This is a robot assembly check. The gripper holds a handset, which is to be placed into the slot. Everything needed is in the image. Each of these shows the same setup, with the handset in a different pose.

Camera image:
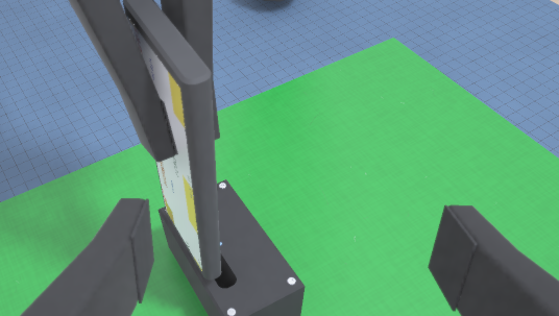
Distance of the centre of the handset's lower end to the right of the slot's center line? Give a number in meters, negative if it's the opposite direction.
-0.007

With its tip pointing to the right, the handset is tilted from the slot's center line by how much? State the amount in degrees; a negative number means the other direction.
-2.2

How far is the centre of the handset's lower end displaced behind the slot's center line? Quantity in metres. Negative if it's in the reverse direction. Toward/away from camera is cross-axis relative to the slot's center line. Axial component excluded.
-0.001

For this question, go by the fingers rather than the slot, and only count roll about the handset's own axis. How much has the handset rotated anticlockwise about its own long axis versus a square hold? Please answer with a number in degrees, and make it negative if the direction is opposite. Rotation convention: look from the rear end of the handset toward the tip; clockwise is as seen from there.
0.0
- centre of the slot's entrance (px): (207, 250)
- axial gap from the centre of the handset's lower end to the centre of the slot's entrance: 0.012 m

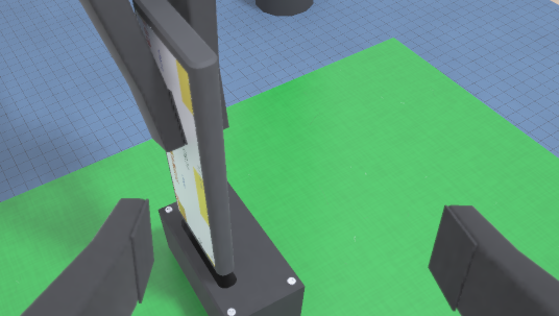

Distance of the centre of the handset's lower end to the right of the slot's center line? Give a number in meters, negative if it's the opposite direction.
0.000

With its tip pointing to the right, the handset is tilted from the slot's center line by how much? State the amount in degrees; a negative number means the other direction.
-0.4

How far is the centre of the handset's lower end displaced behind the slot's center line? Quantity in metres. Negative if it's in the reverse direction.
0.000

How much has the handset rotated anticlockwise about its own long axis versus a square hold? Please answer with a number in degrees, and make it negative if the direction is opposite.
0.0
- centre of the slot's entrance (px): (207, 250)
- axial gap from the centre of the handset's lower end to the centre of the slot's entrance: 0.012 m

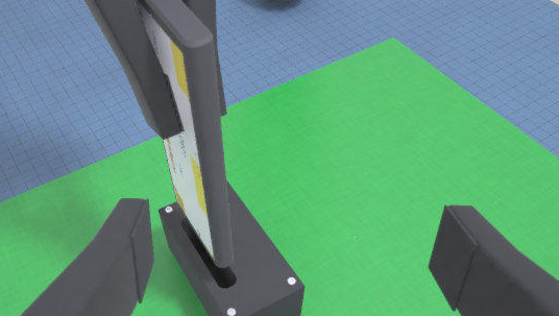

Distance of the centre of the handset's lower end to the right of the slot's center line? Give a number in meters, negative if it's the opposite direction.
0.000

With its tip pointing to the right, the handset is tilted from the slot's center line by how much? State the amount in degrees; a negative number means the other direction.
0.0

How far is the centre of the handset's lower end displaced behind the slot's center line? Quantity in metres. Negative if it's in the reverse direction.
0.000

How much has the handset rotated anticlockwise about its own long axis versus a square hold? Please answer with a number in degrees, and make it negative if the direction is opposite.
0.0
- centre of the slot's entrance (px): (207, 250)
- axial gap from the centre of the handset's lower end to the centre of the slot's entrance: 0.019 m

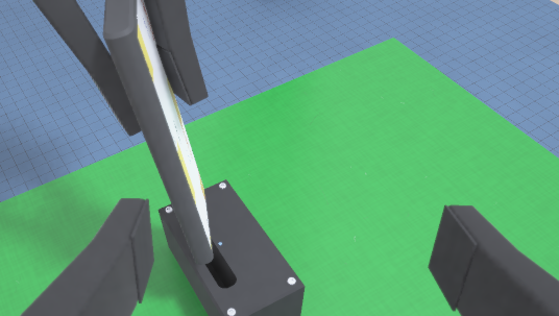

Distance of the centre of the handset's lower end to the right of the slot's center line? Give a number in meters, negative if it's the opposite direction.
-0.002

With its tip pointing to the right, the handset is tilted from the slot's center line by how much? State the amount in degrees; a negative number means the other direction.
6.2

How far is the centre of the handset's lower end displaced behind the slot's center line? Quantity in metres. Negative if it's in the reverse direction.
0.005

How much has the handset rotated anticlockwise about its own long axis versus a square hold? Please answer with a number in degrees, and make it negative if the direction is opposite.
-20.7
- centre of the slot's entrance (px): (207, 250)
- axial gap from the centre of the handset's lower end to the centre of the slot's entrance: 0.018 m

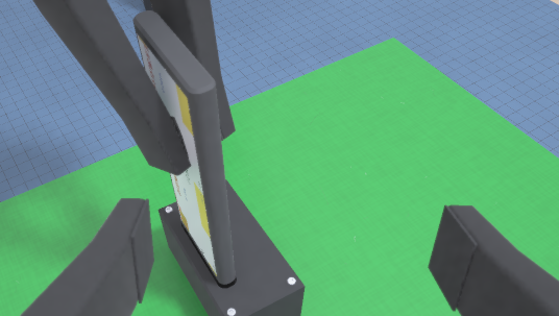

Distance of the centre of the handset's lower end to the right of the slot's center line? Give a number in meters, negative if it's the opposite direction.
0.000

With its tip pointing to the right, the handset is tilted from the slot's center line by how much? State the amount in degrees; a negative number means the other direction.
0.3

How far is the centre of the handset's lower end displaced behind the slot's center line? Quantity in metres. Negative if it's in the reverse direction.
0.000

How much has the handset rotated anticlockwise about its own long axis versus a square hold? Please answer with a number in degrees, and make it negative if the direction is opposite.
-18.9
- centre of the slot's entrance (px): (207, 250)
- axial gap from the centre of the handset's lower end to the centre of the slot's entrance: 0.003 m

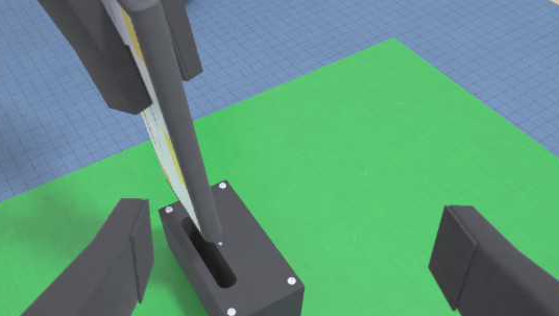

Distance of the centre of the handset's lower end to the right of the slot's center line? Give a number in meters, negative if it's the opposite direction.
-0.004

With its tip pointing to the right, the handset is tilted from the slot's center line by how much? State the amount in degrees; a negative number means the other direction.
4.7

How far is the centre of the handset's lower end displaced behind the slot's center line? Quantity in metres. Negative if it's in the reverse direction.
0.010

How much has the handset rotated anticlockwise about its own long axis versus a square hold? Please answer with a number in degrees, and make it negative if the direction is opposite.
-16.8
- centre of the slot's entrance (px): (207, 250)
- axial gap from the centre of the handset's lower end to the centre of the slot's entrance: 0.030 m

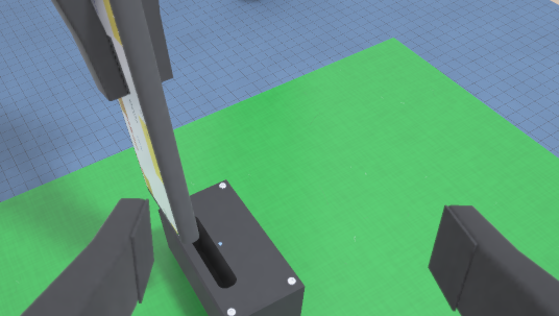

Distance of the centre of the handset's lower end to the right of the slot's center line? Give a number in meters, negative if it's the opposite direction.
-0.015

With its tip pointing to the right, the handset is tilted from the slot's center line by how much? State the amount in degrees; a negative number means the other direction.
2.1

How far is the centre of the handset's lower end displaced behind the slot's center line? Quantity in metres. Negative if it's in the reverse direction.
0.013

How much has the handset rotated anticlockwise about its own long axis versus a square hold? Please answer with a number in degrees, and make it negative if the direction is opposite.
0.0
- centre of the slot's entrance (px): (207, 250)
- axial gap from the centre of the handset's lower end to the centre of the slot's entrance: 0.025 m

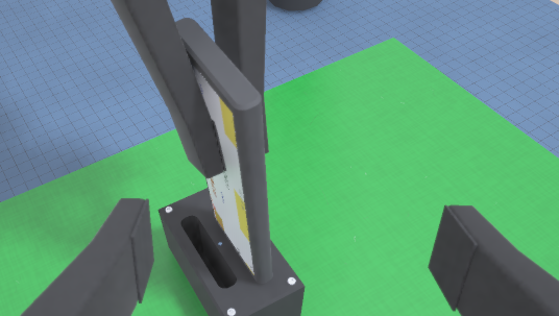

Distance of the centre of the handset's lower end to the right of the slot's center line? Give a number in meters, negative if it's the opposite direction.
0.021

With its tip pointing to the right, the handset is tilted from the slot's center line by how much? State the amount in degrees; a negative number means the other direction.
3.1

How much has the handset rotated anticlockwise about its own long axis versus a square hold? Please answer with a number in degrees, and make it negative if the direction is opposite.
0.1
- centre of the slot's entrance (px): (207, 250)
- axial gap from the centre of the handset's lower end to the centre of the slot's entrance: 0.003 m
